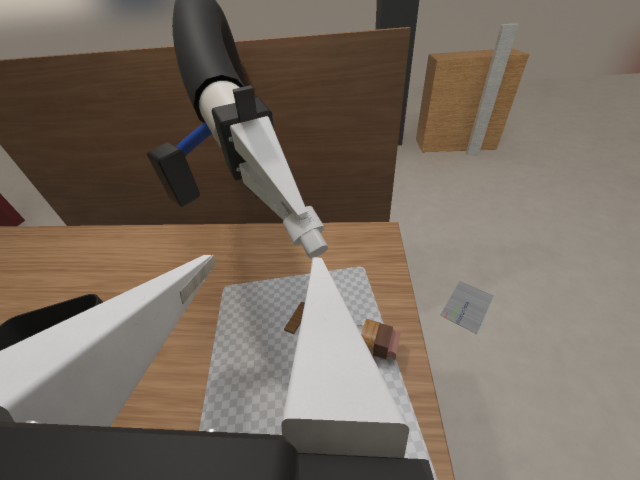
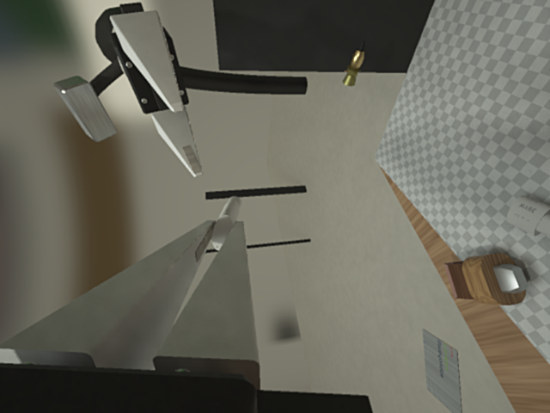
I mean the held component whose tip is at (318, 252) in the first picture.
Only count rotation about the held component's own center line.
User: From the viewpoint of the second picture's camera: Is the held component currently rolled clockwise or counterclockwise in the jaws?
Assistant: clockwise
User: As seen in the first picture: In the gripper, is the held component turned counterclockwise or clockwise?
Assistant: counterclockwise
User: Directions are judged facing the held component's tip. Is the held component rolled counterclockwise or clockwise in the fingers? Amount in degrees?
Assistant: counterclockwise, 18°
